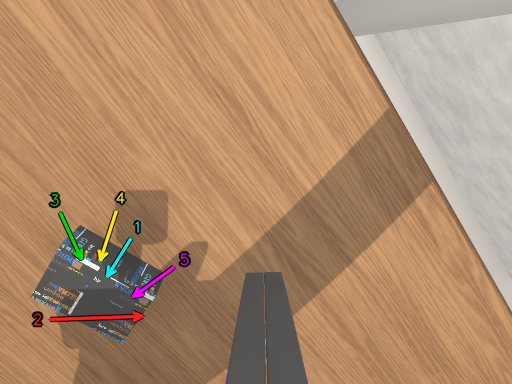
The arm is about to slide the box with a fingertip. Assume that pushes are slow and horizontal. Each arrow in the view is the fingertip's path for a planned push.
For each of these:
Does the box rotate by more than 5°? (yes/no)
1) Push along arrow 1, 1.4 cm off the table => no
